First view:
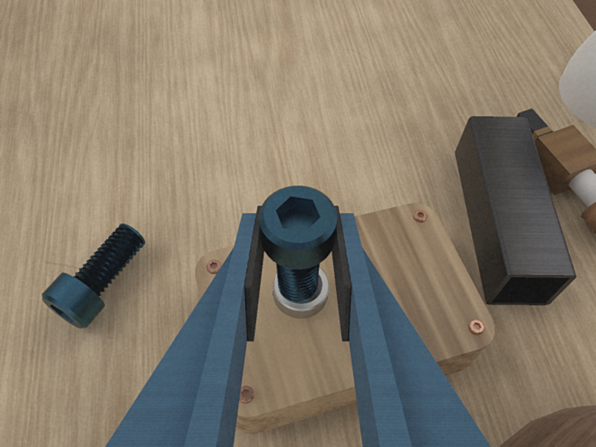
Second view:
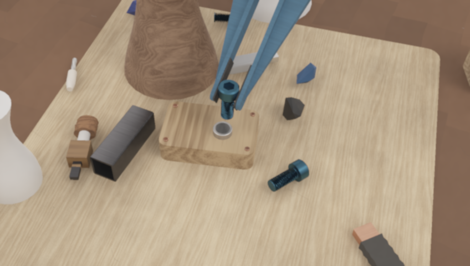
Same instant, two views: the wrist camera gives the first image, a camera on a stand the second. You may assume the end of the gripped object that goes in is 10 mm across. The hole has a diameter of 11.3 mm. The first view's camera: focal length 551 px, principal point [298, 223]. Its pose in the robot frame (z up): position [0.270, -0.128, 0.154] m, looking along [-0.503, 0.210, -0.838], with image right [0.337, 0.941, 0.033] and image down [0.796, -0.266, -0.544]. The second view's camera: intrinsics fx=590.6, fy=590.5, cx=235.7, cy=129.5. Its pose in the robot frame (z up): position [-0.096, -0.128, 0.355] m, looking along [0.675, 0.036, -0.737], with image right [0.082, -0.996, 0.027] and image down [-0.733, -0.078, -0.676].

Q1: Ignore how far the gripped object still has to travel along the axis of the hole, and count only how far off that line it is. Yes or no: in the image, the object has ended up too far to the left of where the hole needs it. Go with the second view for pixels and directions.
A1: No
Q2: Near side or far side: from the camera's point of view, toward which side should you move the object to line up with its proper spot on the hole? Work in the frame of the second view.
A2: Near side
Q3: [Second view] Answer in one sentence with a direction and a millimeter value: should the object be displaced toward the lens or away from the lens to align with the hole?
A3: It should be displaced 4.3 mm toward the lens.
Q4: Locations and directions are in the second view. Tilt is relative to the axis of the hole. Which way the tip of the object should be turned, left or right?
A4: It should be turned to the right.
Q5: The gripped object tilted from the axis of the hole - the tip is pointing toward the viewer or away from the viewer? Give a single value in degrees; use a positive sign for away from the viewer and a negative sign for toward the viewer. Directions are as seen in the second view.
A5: +1.1
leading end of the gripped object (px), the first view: [298, 285]
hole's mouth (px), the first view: [301, 284]
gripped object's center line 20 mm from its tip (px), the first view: [298, 242]
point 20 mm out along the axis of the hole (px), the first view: [304, 245]
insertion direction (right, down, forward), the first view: [-0.03, 0.54, 0.84]
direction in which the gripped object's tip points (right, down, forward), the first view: [0.00, 0.55, 0.84]
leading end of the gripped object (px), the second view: [227, 115]
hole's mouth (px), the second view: [222, 128]
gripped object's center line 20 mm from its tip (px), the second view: [228, 96]
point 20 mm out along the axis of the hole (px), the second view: [222, 109]
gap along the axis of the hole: 9.7 mm
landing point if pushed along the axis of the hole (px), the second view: [226, 124]
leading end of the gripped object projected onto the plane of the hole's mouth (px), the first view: [296, 302]
